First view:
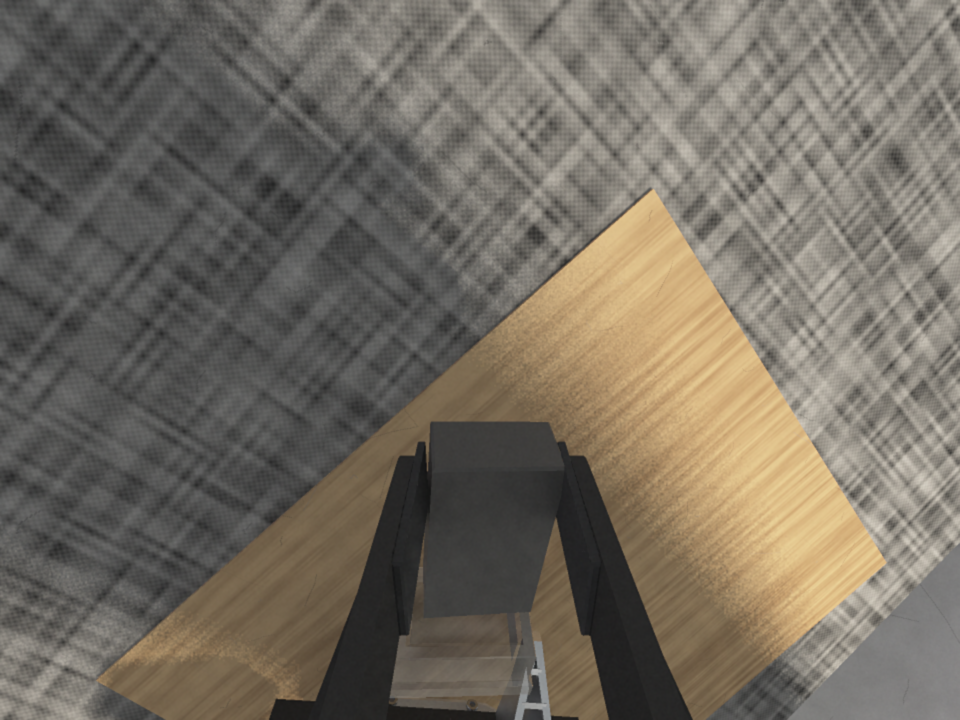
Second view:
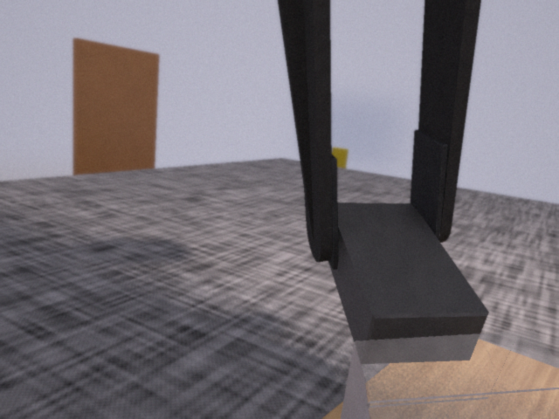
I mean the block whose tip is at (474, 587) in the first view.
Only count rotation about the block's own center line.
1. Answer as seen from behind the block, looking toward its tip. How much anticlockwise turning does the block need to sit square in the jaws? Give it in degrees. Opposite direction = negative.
-7
